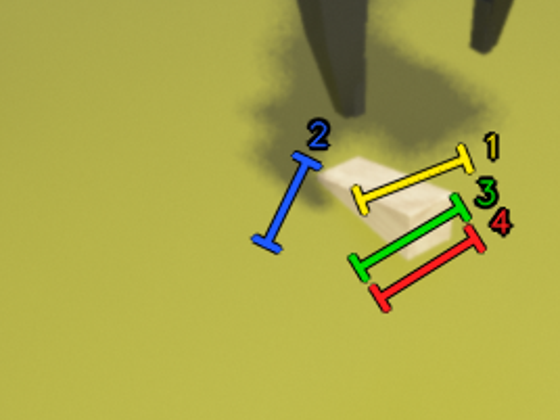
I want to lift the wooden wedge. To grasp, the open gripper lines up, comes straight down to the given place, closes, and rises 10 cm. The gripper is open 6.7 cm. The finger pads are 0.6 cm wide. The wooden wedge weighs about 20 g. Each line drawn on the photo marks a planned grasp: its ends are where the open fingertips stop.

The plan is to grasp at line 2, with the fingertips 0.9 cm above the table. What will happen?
The fingers miss it, and close on air.
